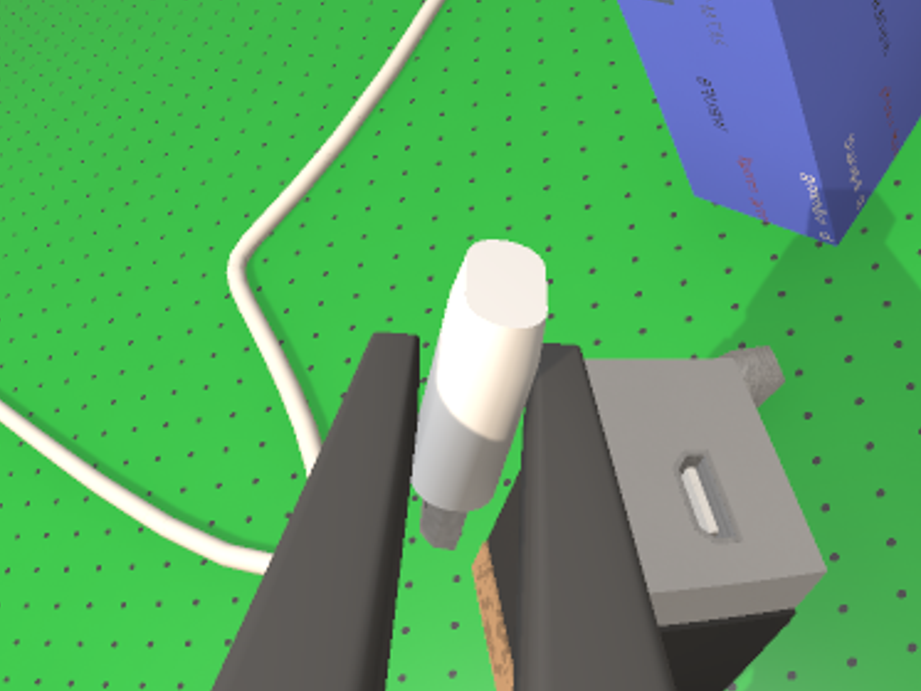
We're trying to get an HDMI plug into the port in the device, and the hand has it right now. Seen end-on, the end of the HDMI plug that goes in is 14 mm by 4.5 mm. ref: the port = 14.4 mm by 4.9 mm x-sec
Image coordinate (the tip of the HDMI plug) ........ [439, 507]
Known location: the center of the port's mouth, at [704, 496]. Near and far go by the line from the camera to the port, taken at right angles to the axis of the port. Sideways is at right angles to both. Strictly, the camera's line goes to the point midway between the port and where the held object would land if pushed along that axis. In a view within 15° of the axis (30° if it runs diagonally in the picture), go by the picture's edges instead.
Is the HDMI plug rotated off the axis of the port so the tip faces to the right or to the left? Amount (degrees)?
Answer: right, 4°
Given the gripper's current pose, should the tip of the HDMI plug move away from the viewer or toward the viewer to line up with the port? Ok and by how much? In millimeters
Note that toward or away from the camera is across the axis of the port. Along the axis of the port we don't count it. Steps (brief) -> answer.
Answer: Tip at [439, 507], port at [704, 496]
Gap along the axis ≈ 0.9 mm
Pushed straight in, it lands at [437, 511]
Its miss has a component of 133.6 px toward the viewer
Scale that way ≈ 5.84 px/mm
Offset = 133.6 / 5.84 = 22.9 mm
So: away, 22.9 mm
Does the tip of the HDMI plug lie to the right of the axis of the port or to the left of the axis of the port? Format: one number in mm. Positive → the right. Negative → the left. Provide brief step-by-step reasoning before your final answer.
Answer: Tip at [439, 507], port at [704, 496]
Gap along the axis ≈ 0.9 mm
Pushed straight in, it lands at [437, 511]
Its miss has a component of 227.1 px to the left
Scale that way ≈ 7.56 px/mm
Offset = 227.1 / 7.56 = 30.0 mm
So: -30.0
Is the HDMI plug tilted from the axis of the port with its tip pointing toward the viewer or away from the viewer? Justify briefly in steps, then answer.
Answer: Tip at [439, 507]
30 mm back along its center line: [492, 329]
If it were straight, that would be at [499, 352]
The difference has a component of 18.2 px away from the viewer
At about 6.63 px/mm, that's 18.2 / 6.63 = 2.7 mm
Its back end leans asin(2.7 / 30) = 5° that way, so its tip points toward the viewer
So: toward
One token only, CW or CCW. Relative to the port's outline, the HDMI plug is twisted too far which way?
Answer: CW
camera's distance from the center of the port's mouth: 15.3 cm
